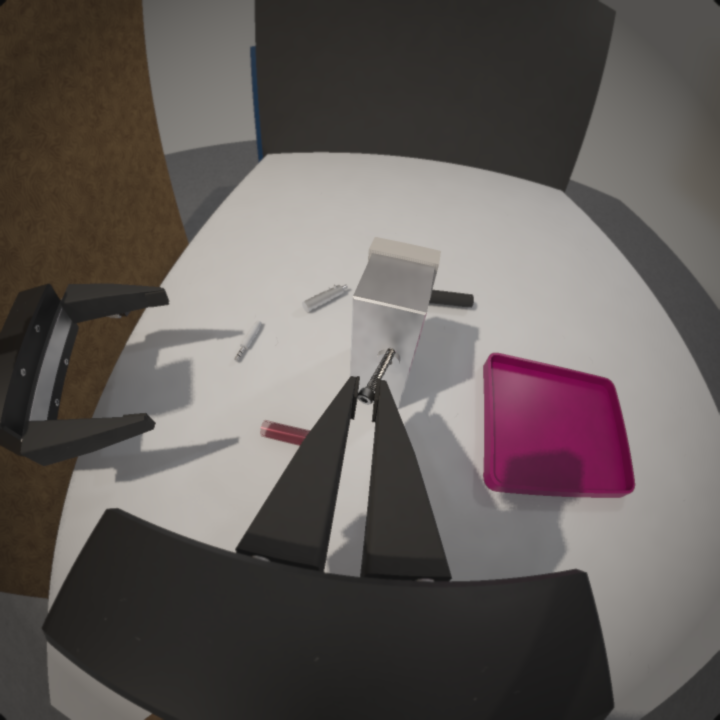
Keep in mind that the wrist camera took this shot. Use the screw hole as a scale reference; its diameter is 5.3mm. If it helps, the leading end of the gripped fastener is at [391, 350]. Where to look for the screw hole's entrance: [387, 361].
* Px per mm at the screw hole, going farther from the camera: 1.1
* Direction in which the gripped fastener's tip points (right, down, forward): [0.44, -0.71, 0.55]

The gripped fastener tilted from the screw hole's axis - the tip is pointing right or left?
Right
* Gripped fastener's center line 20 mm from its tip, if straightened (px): [383, 382]
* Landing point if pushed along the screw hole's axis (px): [391, 350]
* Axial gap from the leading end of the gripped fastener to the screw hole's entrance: 0.6 mm

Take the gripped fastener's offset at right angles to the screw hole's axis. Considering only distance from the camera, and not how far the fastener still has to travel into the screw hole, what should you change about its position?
Move it farther from the camera
